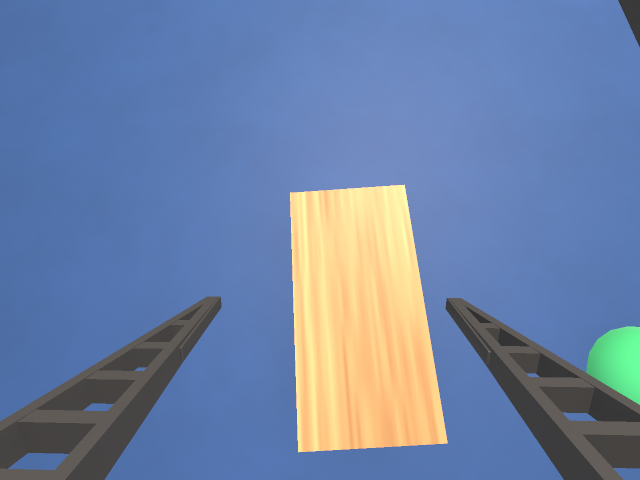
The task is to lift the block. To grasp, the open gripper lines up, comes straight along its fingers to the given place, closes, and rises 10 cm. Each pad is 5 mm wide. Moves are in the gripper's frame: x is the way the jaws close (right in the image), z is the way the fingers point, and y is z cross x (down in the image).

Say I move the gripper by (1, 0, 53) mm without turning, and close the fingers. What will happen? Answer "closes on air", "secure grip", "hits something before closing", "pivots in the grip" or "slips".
secure grip

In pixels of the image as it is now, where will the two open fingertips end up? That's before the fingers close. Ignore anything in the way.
(254, 258) and (413, 259)

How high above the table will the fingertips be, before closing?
37 mm
